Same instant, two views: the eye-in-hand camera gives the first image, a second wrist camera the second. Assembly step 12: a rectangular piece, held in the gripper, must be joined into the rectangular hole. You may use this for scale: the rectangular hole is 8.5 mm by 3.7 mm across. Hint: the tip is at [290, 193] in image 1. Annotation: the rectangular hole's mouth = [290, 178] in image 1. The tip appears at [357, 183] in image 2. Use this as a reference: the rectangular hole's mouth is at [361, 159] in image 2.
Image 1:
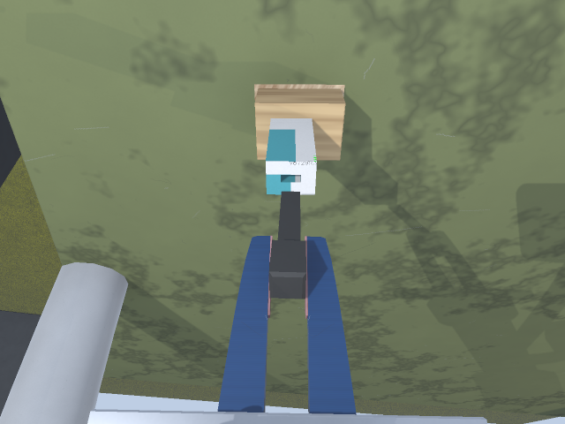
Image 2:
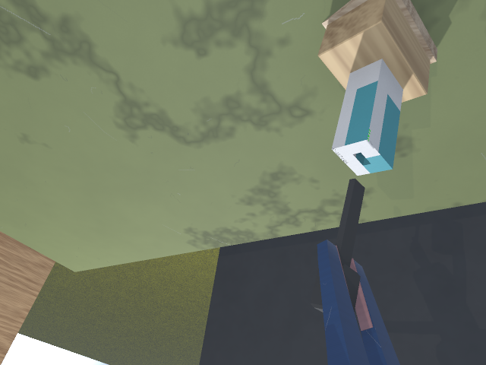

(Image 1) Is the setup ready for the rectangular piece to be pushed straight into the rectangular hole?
Yes. It's lined up and straight, so guide it straight in.
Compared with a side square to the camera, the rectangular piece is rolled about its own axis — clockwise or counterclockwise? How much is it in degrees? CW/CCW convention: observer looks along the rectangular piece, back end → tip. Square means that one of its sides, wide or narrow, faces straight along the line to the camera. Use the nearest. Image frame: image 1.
Counterclockwise, 1°
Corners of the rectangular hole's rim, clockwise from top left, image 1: [280, 174], [301, 174], [300, 182], [280, 182]
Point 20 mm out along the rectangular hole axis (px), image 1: [290, 205]
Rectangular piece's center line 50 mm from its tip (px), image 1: [287, 283]
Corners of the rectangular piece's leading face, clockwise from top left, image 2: [349, 178], [355, 177], [365, 187], [359, 188]
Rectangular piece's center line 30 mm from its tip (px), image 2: [343, 252]
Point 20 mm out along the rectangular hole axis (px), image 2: [354, 200]
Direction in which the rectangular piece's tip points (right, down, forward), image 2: [0.32, -0.85, 0.42]
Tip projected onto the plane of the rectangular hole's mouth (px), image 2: [361, 159]
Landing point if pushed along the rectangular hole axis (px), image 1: [290, 178]
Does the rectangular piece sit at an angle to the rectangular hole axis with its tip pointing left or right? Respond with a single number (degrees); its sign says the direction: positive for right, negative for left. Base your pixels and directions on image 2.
1
